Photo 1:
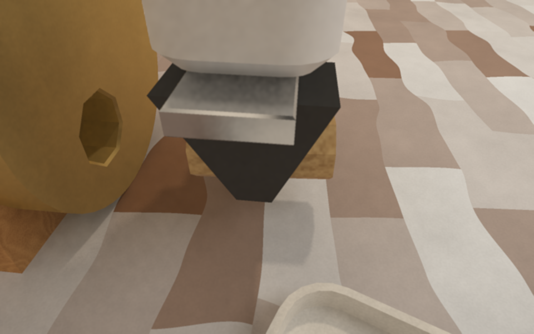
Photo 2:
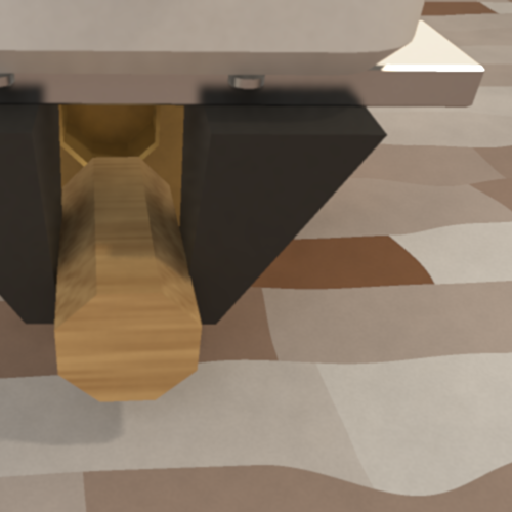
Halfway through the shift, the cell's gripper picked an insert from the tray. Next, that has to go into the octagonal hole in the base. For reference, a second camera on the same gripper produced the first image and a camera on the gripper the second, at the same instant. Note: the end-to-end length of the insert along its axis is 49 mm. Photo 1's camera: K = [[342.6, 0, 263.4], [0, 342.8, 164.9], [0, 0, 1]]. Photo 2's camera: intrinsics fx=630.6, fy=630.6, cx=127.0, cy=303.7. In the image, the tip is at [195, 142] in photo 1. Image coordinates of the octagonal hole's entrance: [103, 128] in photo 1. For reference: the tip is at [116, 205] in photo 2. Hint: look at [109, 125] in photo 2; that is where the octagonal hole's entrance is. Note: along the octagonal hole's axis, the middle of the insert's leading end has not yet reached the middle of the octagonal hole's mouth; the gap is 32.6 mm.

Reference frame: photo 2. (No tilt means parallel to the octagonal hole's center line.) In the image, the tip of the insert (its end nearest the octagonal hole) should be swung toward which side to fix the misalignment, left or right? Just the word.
right

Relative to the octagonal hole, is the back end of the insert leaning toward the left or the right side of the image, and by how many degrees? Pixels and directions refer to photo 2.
Toward the right side, 3 degrees

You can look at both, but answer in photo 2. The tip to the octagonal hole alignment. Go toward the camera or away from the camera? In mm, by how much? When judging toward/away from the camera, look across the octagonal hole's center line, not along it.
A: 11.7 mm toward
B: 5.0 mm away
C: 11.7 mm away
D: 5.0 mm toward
D

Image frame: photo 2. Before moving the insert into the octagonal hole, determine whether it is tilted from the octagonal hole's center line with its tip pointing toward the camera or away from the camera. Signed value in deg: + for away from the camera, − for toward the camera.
1

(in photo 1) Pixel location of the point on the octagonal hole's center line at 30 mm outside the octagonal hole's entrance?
[184, 134]

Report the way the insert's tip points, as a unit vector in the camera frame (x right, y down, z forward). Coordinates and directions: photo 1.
[-1.00, -0.02, 0.06]

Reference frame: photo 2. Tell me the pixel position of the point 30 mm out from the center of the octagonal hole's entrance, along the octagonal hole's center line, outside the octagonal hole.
[106, 180]

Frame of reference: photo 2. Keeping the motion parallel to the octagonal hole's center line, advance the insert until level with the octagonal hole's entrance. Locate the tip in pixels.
[117, 143]

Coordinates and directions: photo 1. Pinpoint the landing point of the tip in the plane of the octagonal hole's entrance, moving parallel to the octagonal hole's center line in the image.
[110, 136]

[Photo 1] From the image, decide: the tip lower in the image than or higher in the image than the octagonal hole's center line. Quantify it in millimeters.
lower, 2.9 mm
